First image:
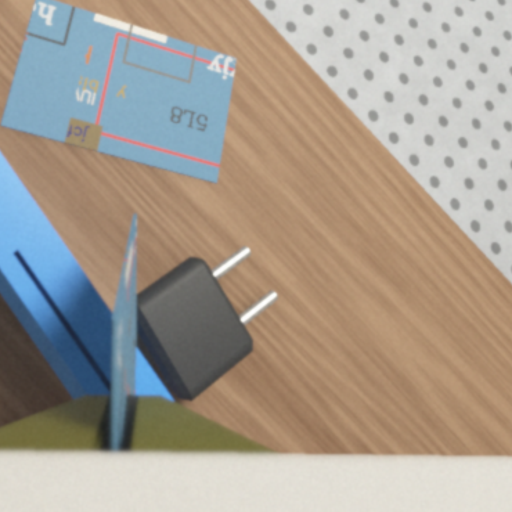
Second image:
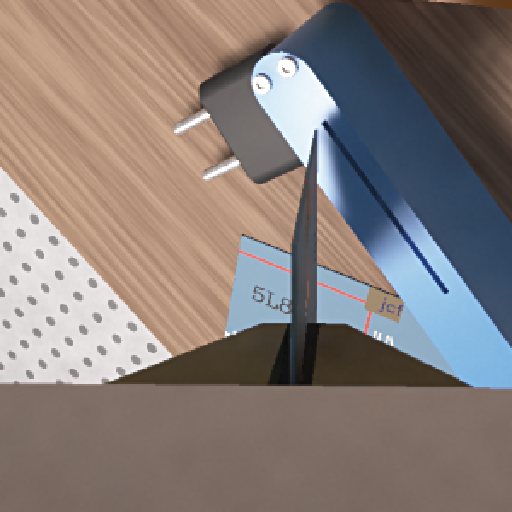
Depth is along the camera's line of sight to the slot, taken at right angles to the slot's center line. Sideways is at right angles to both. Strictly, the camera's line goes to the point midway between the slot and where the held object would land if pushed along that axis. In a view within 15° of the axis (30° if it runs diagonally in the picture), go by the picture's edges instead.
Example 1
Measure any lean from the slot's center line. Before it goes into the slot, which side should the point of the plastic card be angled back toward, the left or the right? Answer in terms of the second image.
It should be angled back toward the right.

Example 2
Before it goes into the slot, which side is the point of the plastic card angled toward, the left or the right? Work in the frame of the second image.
It's angled toward the left.

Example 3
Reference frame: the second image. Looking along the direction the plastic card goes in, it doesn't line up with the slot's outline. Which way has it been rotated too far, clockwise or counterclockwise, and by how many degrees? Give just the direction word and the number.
clockwise 35

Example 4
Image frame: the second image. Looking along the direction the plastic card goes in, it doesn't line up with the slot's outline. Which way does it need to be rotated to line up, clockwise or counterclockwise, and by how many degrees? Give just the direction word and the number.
counterclockwise 35

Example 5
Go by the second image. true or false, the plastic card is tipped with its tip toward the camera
false

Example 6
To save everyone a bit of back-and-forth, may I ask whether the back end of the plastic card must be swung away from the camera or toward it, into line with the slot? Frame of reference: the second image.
Away

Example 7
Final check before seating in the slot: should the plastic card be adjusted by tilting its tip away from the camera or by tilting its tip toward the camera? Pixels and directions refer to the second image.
It should be adjusted by tilting its tip 23° toward the camera.

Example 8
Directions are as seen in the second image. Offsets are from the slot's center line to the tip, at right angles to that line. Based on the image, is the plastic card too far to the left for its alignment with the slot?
Yes

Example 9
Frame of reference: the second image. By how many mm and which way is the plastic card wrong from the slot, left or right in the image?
12.0 mm left

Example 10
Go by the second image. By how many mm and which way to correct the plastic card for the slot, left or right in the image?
12.0 mm right

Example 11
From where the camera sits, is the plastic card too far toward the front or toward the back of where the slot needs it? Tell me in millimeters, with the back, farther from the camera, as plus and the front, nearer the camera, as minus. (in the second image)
+11.5 mm

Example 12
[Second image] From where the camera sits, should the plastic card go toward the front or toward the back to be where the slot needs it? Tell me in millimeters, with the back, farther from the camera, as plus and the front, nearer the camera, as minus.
-11.5 mm

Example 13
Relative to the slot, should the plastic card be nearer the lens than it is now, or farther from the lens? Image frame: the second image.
Nearer
